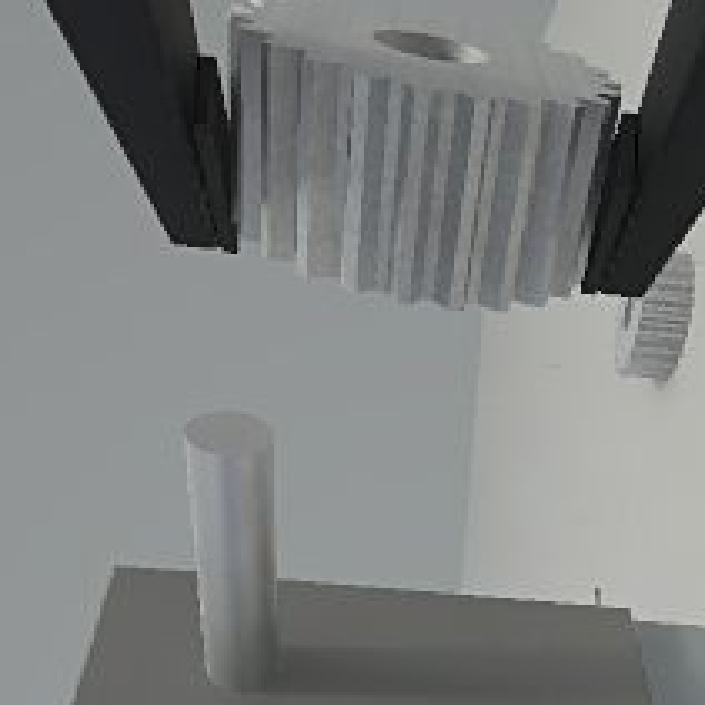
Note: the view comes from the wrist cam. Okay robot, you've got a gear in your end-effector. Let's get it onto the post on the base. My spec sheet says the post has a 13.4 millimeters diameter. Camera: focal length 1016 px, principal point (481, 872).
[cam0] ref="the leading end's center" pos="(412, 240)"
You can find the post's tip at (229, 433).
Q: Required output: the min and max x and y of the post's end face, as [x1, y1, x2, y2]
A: [184, 411, 274, 456]

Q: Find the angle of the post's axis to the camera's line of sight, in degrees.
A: 62 degrees

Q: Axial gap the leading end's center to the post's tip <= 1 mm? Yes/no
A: No

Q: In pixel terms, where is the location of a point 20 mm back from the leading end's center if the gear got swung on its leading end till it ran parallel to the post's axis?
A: (425, 49)

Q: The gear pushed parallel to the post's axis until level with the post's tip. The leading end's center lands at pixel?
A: (395, 459)

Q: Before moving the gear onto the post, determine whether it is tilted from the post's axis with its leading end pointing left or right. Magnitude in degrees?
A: Left, 2 degrees

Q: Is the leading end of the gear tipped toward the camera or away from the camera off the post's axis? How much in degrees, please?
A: Toward, 3 degrees

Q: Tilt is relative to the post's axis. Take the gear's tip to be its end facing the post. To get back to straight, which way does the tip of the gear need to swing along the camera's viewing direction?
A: Away from the camera

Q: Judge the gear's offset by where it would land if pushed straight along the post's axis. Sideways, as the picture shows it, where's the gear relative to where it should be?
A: Too far right

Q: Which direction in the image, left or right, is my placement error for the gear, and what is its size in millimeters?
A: Right, 25.2 mm

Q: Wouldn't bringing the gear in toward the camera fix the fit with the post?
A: No

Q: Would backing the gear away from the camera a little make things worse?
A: No
